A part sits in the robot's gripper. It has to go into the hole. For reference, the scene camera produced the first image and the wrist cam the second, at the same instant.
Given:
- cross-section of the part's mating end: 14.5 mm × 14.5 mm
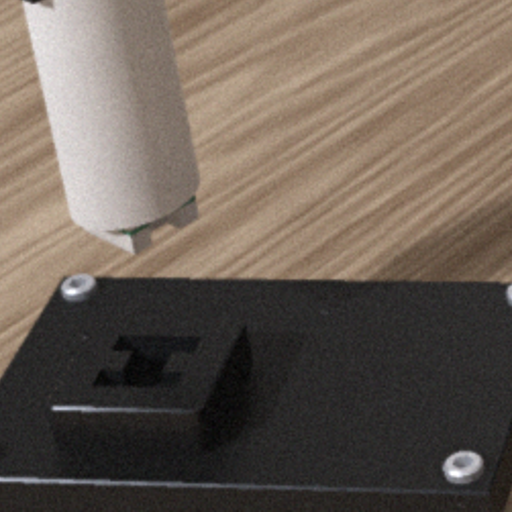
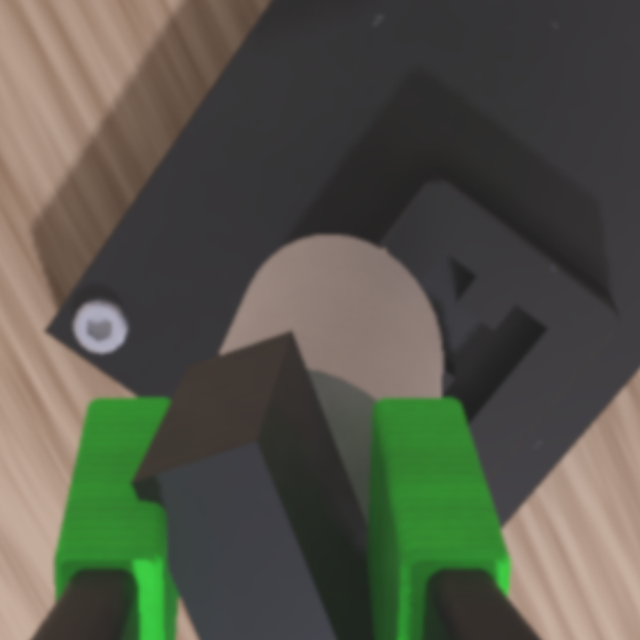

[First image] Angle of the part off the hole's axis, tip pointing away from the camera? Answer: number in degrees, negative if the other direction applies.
-1.0
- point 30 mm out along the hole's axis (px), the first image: [117, 214]

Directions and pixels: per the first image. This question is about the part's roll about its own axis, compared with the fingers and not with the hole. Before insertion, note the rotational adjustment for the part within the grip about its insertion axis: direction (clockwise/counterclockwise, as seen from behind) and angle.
Clockwise, 21.4°
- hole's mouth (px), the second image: [455, 341]
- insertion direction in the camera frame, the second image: [0.10, -0.38, 0.92]
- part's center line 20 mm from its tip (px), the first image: [121, 126]
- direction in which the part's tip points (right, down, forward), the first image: [0.11, 0.90, 0.42]
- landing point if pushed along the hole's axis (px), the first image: [160, 316]
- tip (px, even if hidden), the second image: [344, 331]
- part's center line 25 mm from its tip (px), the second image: [327, 405]

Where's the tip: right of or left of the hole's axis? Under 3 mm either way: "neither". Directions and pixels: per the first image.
right

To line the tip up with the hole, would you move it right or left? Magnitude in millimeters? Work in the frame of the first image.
left, 3.7 mm
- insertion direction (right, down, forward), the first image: [0.09, 0.89, 0.44]
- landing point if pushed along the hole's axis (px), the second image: [350, 287]
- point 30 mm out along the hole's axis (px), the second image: [461, 423]
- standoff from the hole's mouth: 19.0 mm

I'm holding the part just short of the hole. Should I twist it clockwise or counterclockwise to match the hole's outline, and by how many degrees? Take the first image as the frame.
Counterclockwise, 33.4 degrees.

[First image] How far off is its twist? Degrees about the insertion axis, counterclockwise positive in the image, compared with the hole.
-33.4
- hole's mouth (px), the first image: [147, 361]

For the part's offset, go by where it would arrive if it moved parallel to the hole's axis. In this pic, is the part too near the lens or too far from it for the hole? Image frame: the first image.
Too far

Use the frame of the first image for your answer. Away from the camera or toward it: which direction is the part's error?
Away from the camera.
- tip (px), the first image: [142, 225]
